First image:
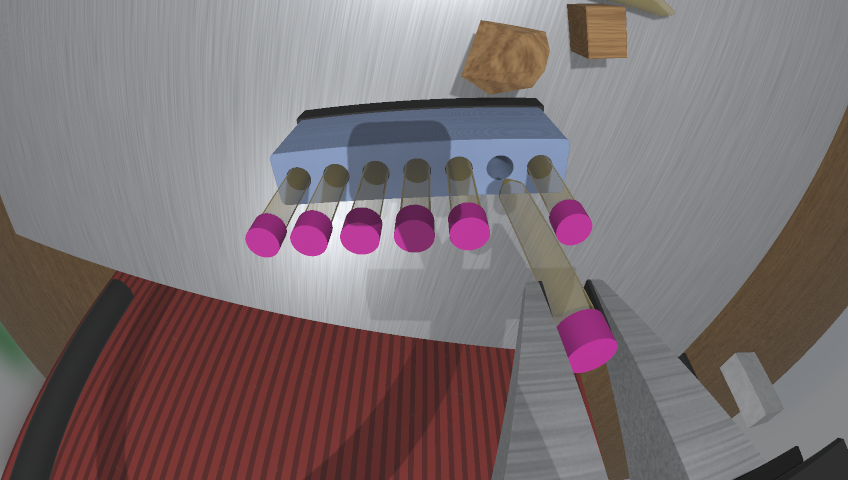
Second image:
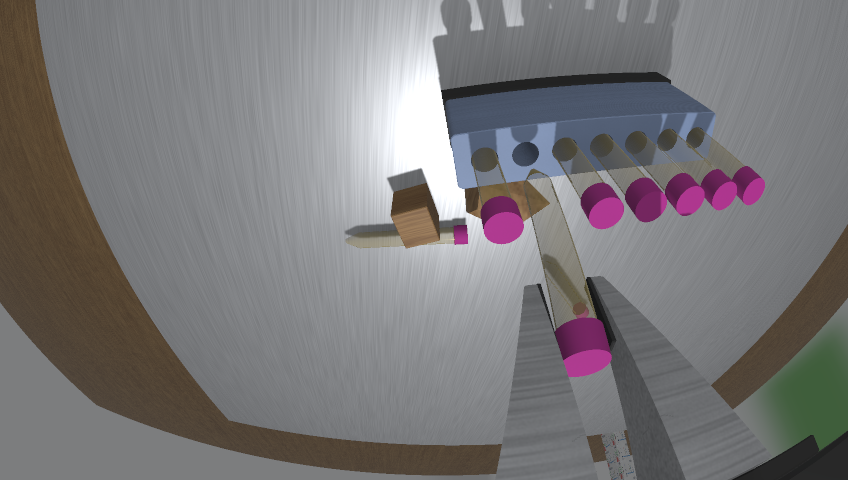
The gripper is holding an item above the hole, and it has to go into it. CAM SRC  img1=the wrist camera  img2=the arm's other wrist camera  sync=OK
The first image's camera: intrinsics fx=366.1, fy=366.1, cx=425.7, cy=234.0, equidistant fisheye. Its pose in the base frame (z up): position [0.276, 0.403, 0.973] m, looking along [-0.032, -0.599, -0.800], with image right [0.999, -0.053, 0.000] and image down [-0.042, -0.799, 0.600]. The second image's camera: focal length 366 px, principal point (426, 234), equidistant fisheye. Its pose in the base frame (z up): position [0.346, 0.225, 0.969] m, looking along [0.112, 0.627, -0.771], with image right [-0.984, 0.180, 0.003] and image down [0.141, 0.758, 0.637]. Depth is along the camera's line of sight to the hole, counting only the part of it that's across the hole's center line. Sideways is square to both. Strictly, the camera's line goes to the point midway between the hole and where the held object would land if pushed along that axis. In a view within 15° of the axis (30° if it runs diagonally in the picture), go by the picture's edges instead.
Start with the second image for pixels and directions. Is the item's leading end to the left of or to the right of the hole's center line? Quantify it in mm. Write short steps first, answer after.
Tip at (533, 171), hole at (525, 154)
Gap along the axis ≈ 16.4 mm
Pushed straight in, it lands at (525, 155)
Its miss has a component of 0.7 px to the left
Scale that way ≈ 1.9 px/mm
Offset = 0.7 / 1.9 = 0.4 mm
Answer: Left, 0.4 mm
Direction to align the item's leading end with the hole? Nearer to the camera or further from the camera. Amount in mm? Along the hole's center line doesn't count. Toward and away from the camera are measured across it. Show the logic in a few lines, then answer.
The second image: tip at (533, 171), hole at (525, 154)
The first image: tip at (506, 181), hole at (500, 167)
Let g be the gap along the axis, d the offset away from the second image's camera, and s the offset to the right in the second image
s ≈ -0.4 mm
In the second image it looks 9.0 mm out along the axis: 0.51 g + 0.86 d = 9.0
In the first image it looks 7.1 mm out along the axis: 0.48 g - 0.88 d - 0.01 s = 7.1
Solving: g = 16.3 mm, d = 0.8 mm
Answer: Nearer, 0.8 mm
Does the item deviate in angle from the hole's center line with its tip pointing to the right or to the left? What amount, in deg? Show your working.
Tip at (533, 171)
50 mm back along its center line: (554, 241)
If it were straight, that would be at (563, 238)
The difference has a component of 9.3 px to the left
At about 2.62 px/mm, that's 9.3 / 2.62 = 3.5 mm
Its back end leans asin(3.5 / 50) = 4° that way, so its tip points to the right
Answer: Right, 4 deg
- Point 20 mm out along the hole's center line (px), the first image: (507, 186)
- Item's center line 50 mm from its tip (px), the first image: (539, 243)
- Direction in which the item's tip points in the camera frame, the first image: [-0.07, -0.58, 0.81]
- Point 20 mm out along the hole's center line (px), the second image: (535, 173)
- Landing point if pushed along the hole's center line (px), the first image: (500, 166)
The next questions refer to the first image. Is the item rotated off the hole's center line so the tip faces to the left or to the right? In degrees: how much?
Left, 4 deg
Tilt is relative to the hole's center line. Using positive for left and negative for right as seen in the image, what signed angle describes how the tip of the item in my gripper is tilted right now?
4°
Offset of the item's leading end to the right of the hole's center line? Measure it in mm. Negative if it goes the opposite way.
0.4
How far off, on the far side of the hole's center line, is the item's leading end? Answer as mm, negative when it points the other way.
-0.8
